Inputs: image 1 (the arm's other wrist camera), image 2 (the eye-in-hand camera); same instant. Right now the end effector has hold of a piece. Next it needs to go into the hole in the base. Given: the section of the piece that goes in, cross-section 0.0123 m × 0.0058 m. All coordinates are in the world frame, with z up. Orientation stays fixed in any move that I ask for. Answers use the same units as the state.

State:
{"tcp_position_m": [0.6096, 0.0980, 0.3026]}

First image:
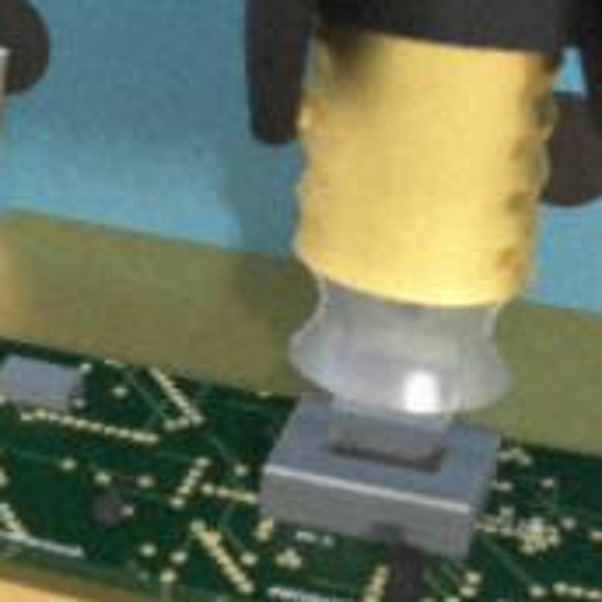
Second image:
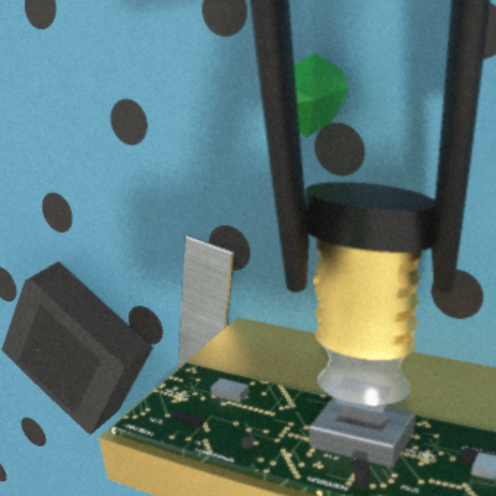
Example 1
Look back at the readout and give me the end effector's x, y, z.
[0.6096, 0.0980, 0.3026]
